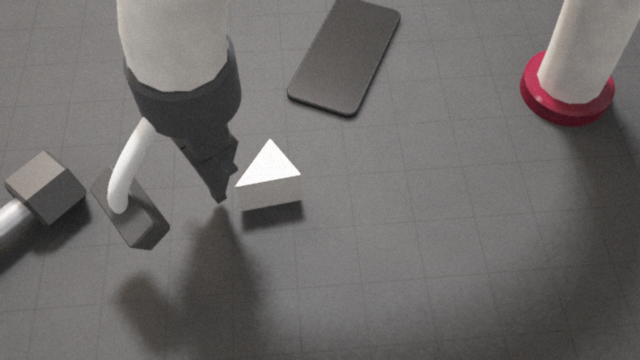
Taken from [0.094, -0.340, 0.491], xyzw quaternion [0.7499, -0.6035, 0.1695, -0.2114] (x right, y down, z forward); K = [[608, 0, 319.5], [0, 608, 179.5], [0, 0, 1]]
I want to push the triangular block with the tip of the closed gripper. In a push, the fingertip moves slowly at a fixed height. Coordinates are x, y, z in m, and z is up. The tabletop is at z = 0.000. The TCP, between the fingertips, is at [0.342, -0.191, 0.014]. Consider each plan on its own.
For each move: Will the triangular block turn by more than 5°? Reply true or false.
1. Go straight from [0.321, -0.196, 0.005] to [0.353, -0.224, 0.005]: false
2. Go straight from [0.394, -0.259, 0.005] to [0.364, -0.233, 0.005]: false
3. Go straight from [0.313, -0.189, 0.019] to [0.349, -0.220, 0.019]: false
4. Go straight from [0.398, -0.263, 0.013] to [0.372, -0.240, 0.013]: false
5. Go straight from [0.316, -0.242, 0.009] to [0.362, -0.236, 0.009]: false
